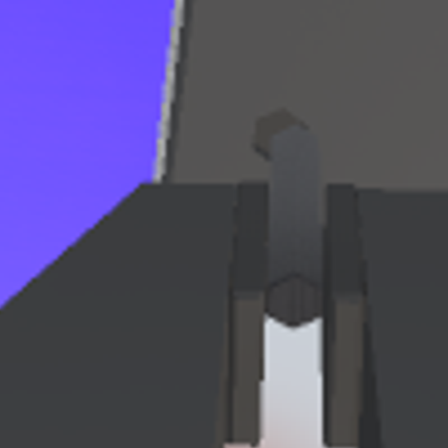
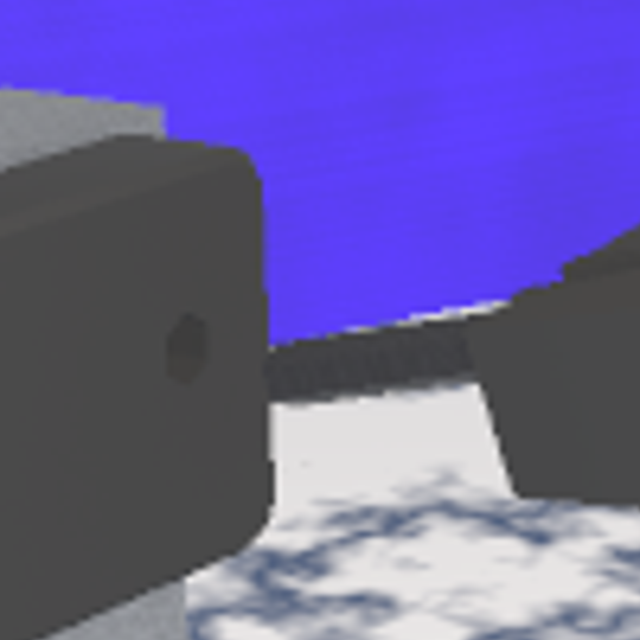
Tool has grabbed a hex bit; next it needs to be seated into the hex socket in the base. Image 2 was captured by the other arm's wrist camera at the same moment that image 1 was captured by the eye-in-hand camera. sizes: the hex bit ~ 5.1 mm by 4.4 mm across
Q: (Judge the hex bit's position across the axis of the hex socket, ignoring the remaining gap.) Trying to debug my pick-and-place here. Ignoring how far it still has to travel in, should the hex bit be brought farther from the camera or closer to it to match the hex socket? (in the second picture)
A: Farther
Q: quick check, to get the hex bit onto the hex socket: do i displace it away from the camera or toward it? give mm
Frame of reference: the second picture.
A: away from the camera, 0.9 mm
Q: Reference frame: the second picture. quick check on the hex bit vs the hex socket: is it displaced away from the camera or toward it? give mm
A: toward the camera, 0.9 mm
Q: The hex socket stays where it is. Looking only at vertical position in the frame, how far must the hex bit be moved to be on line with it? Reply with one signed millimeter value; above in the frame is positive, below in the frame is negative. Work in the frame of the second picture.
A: +0.8 mm
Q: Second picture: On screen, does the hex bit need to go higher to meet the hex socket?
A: Yes
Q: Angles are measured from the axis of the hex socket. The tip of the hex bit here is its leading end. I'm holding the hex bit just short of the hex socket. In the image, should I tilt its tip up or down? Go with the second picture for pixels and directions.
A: Up
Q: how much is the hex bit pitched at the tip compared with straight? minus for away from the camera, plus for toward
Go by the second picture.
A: -4.3°
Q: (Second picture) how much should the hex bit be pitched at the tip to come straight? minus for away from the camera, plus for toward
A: +4.3°
